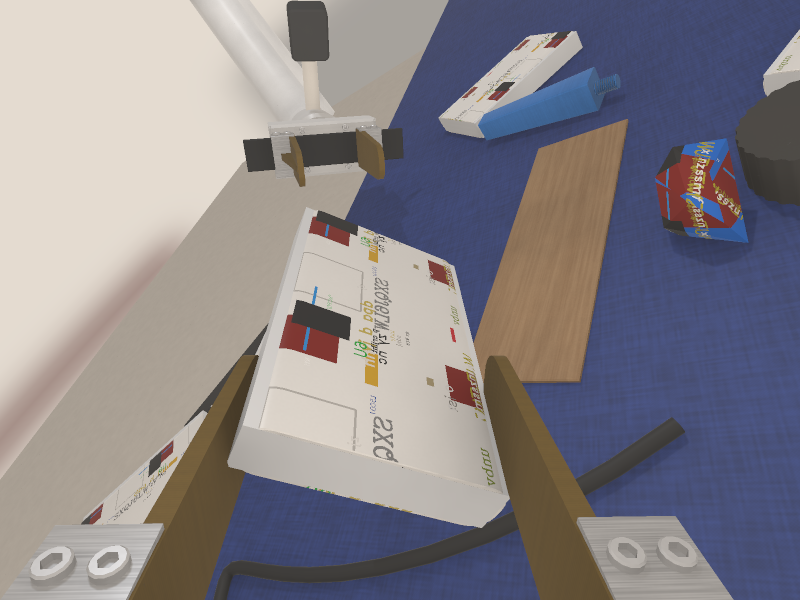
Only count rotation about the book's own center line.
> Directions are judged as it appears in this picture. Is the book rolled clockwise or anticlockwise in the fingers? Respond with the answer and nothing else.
Clockwise
